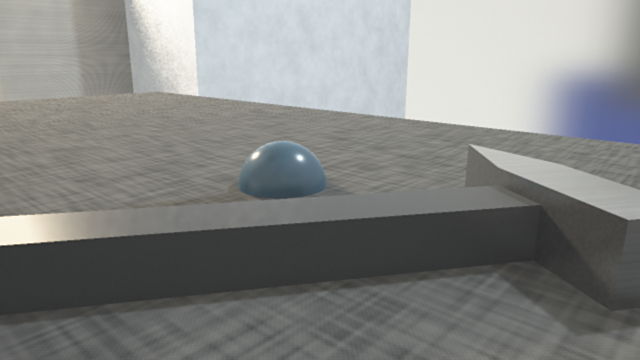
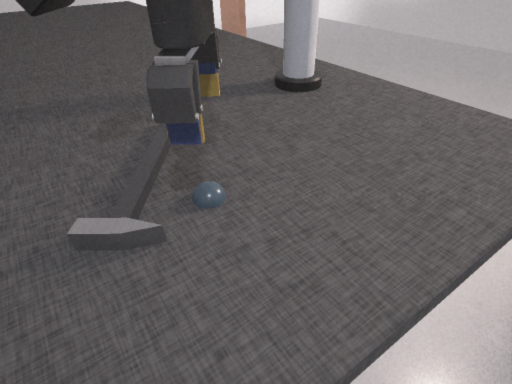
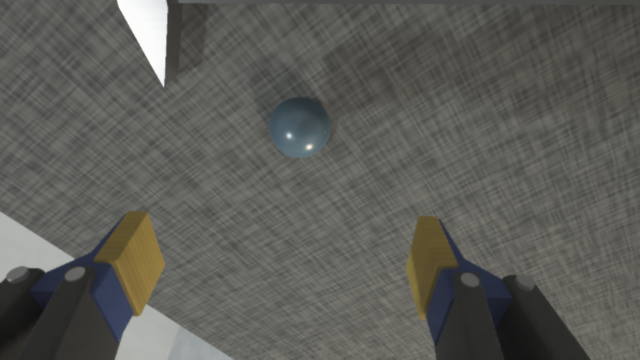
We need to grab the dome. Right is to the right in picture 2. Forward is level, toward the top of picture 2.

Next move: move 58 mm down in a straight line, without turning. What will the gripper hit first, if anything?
Nothing
